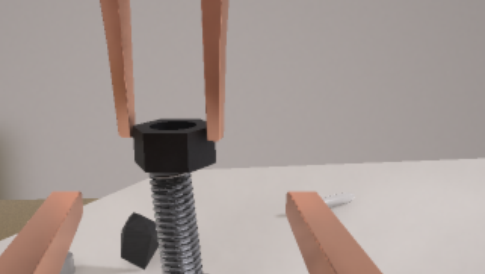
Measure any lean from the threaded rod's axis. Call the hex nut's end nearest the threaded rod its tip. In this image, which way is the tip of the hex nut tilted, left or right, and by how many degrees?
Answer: Left, 4.4 degrees
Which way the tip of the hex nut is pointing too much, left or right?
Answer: It points too much to the left.
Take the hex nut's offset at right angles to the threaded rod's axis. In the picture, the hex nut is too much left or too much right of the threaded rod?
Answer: Too much right
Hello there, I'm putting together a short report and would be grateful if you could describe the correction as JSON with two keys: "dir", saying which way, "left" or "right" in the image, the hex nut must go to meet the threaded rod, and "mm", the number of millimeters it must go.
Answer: {"dir": "left", "mm": 2.8}
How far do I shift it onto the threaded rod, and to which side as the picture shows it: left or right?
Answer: 2.8 mm to the left
